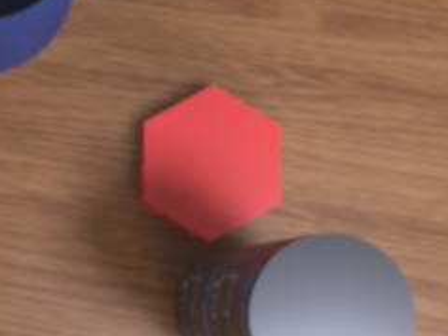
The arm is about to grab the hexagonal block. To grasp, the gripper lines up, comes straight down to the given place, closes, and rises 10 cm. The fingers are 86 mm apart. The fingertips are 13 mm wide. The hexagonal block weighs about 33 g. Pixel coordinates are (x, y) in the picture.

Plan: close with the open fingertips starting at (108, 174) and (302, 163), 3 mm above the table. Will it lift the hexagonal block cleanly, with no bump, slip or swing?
Yes.
